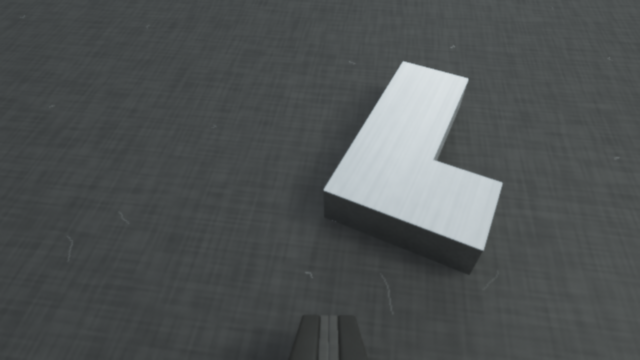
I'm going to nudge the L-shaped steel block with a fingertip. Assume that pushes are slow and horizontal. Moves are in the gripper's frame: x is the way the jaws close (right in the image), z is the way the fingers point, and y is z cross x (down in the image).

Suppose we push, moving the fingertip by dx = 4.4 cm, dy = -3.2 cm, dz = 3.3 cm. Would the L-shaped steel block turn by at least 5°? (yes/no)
yes
